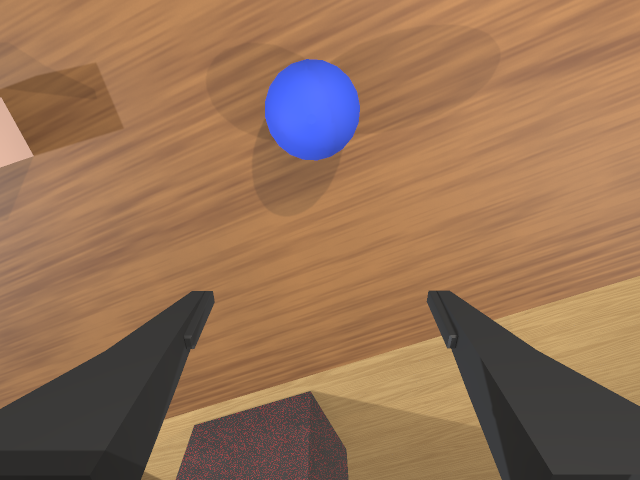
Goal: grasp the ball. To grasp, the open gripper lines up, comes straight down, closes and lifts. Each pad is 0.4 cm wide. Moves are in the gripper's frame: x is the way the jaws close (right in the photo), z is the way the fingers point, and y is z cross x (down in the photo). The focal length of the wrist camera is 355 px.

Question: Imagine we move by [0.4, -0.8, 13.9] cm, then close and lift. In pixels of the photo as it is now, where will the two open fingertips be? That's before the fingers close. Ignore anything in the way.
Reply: [275, 157] and [376, 156]

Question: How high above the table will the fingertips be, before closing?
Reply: 2.8 cm

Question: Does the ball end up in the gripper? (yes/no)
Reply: no
